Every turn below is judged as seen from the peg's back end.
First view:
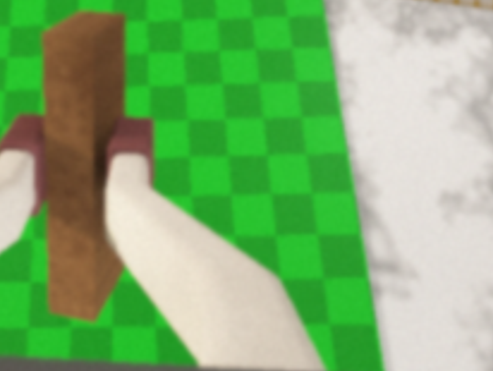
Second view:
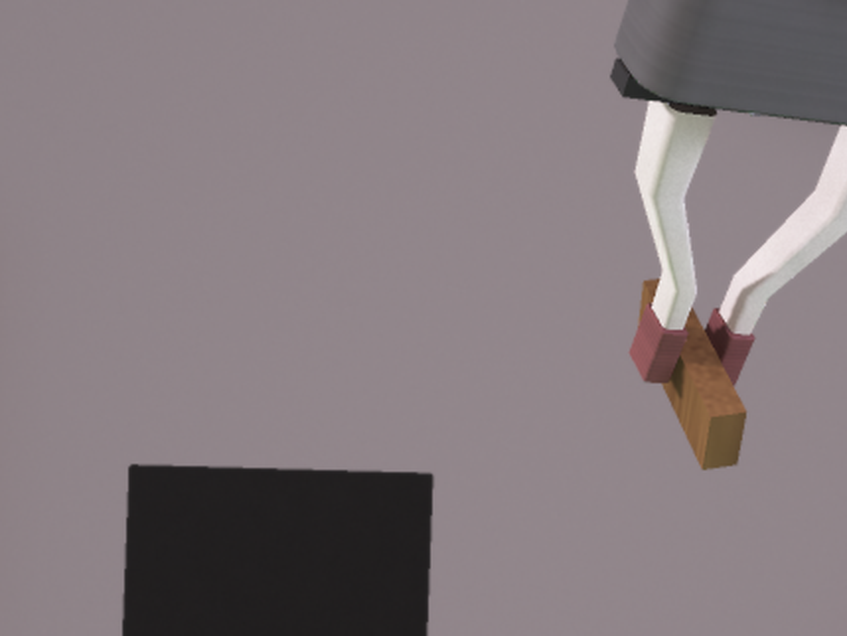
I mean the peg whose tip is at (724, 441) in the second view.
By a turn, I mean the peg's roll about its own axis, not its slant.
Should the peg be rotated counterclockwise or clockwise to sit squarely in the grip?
Counterclockwise
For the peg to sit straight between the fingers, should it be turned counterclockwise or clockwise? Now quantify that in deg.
Counterclockwise, 14 degrees
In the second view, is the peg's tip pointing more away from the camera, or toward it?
Toward
